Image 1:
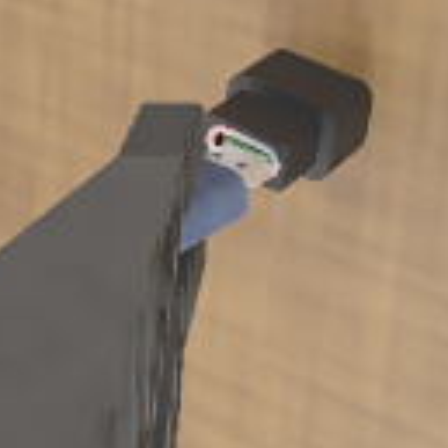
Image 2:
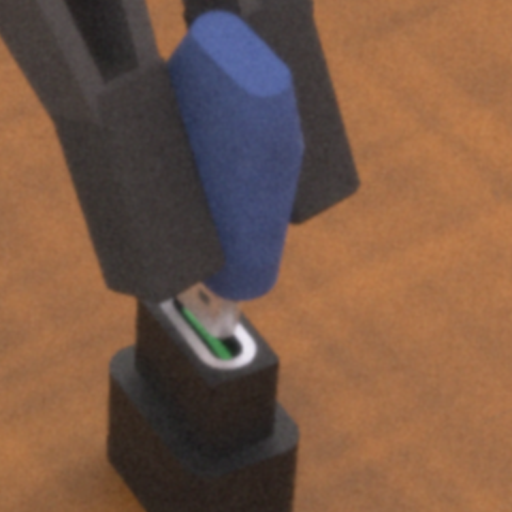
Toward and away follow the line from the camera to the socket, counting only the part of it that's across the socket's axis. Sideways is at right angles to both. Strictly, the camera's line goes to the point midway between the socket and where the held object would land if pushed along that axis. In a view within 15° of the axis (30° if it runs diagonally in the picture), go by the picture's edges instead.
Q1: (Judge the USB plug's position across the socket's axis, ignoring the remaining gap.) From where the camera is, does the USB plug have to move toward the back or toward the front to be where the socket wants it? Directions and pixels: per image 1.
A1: back
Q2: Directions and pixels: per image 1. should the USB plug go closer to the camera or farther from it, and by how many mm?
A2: farther from the camera, 1 mm
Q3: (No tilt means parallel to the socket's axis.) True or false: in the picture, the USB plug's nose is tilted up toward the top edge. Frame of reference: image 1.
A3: False
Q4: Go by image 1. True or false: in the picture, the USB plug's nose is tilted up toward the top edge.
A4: False
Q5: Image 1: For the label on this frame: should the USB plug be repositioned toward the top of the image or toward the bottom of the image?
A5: Top
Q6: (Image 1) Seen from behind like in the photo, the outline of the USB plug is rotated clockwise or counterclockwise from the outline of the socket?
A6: counterclockwise
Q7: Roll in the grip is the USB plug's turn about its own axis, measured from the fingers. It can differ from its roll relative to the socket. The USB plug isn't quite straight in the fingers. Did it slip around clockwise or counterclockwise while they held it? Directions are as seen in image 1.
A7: It slipped around clockwise, 3 degrees.
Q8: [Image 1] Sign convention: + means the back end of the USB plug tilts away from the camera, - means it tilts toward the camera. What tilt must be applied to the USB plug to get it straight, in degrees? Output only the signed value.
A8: -5
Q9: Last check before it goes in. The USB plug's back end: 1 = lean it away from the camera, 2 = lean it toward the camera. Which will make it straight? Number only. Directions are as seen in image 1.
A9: 2
